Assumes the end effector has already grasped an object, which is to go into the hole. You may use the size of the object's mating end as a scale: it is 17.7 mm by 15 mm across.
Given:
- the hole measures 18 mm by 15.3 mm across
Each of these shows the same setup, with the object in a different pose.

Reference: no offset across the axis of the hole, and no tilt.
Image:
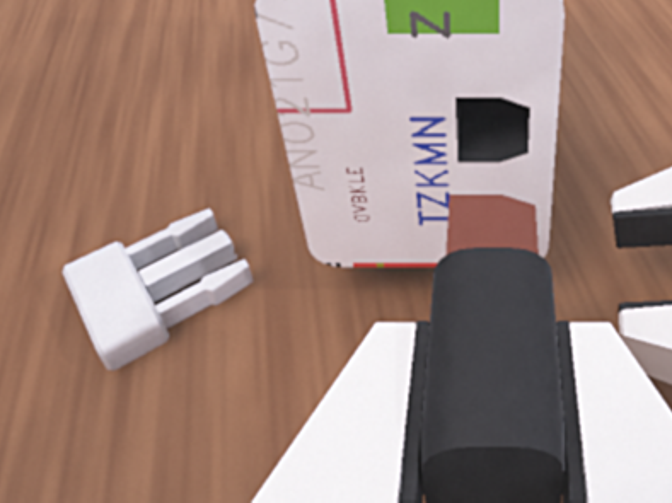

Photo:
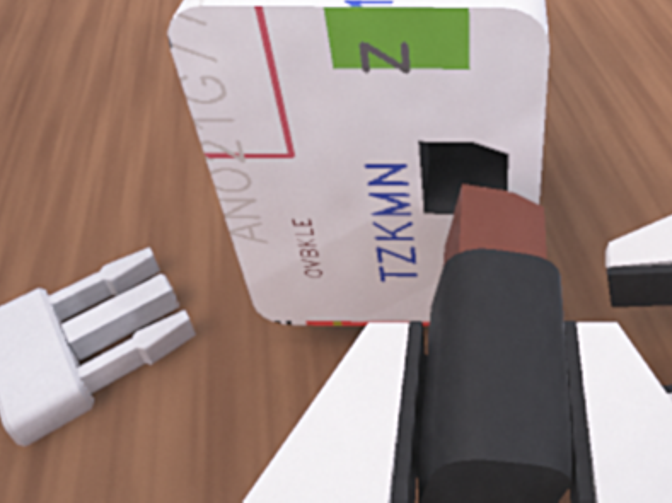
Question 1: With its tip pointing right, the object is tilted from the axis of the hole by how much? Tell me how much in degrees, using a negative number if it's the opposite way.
0

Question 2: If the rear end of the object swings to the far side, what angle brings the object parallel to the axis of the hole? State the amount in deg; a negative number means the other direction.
-3

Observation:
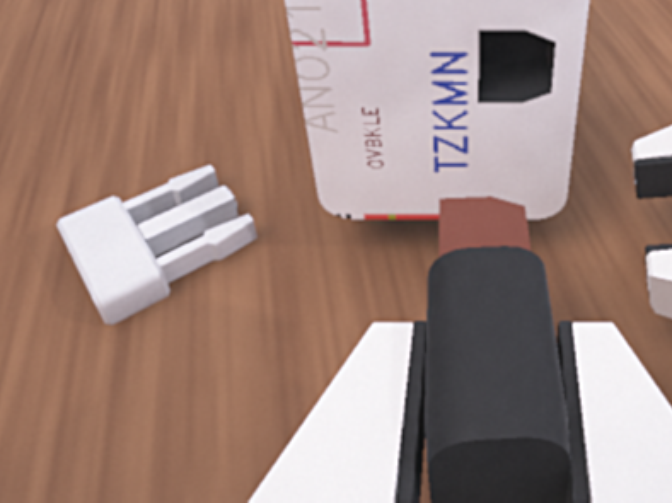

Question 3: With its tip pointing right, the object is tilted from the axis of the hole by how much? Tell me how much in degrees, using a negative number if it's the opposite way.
-2

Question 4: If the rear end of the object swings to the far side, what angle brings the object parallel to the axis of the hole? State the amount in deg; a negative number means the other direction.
+2

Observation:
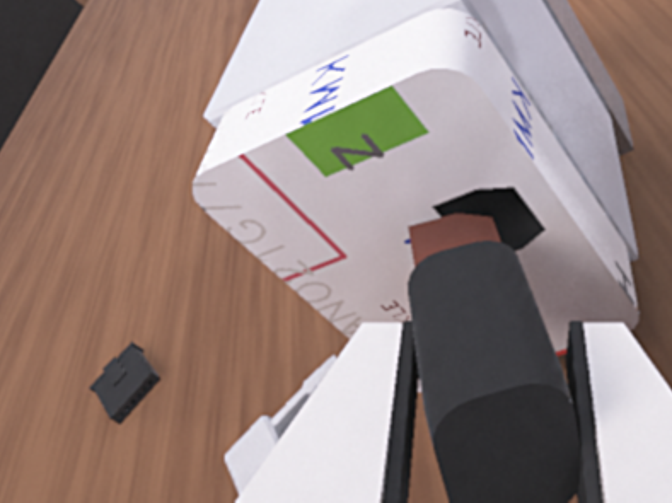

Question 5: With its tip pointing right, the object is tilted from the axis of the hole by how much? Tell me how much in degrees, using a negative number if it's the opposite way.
-11

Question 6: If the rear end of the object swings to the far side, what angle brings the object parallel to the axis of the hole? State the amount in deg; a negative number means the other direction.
+16

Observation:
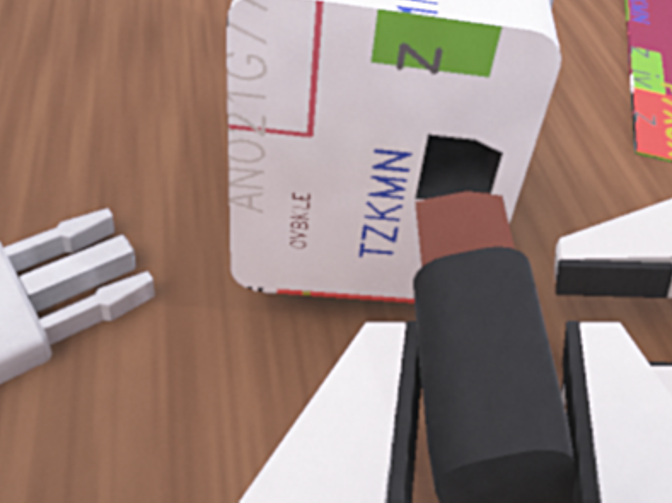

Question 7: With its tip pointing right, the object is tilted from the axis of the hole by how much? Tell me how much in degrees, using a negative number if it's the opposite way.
-5

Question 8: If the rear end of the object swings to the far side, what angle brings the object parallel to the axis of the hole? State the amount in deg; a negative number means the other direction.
-2

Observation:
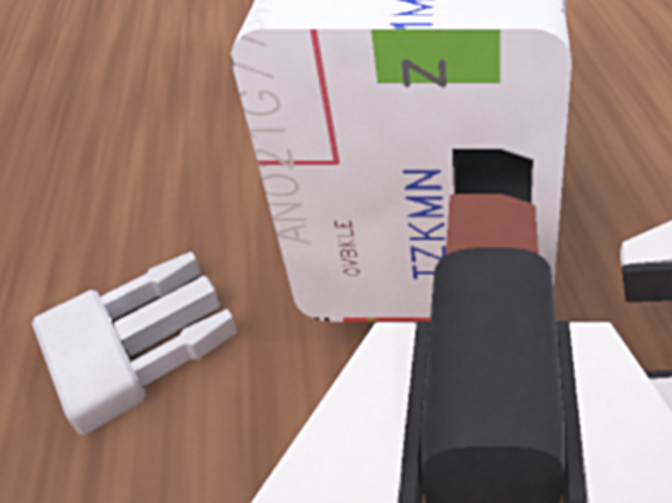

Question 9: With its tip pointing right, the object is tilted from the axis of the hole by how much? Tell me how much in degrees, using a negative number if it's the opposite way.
0

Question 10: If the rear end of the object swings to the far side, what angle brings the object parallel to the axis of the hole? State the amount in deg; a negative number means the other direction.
0

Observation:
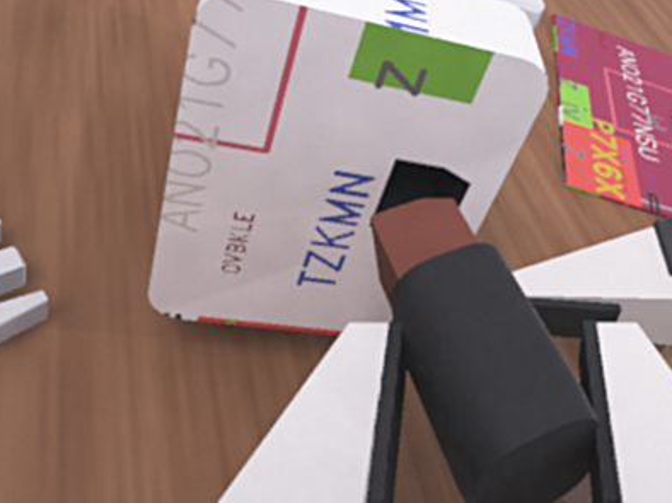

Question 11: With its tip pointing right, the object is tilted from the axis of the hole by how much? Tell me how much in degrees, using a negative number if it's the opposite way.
-18

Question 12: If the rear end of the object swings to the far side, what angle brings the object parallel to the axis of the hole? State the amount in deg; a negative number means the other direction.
-1
